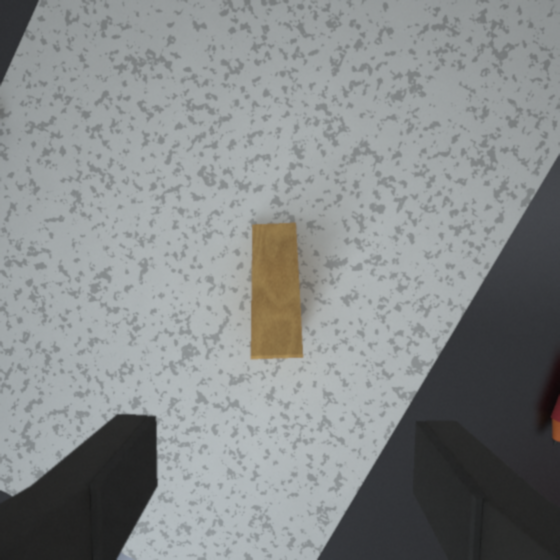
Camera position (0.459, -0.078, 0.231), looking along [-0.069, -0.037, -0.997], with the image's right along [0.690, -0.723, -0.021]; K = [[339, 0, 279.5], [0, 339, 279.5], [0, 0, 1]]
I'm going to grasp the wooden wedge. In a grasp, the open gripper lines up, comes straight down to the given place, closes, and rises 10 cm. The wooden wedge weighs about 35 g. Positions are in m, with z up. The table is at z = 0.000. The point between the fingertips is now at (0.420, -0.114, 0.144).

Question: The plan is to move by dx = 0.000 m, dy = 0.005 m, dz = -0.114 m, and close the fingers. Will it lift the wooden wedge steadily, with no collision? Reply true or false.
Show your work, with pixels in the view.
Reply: Open fingertips: (224, 336) and (338, 338)
Their height above the table: 0.030 m
Way in: clear.
The fingers overlap it by 0.017 m from their tips.
Width at the pads: 0.029 m
Once gripped, the pads press on it head-on.
Weight: about 35 g
Center of mass: (276, 301), 0.022 m horizontally from the middle of where it's gripped
The pads can hold that.
Answer: true

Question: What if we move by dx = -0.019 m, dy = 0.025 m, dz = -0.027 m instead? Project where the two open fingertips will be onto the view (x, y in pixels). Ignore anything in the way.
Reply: (97, 396) and (294, 399)

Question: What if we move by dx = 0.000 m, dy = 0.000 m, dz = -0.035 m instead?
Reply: (193, 396) and (378, 400)
